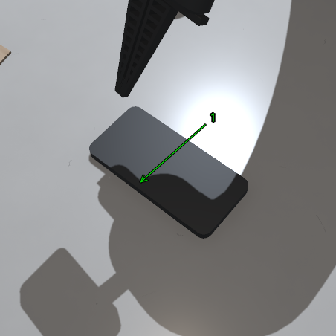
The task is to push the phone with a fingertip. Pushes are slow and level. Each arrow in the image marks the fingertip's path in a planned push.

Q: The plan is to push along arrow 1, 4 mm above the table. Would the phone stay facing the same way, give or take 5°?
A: No
